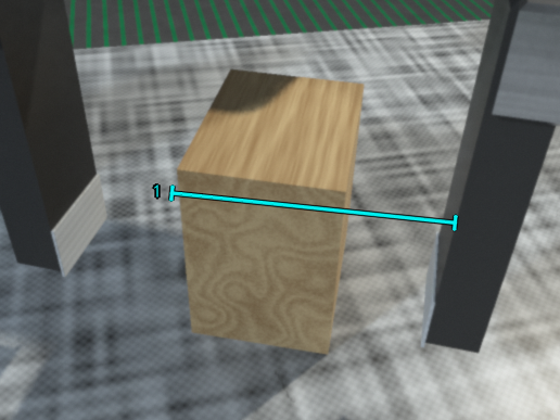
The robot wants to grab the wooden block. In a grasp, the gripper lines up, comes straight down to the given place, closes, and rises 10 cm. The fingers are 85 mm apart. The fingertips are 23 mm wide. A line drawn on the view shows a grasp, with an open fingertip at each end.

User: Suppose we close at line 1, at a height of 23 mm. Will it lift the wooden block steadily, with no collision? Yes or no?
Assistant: Yes
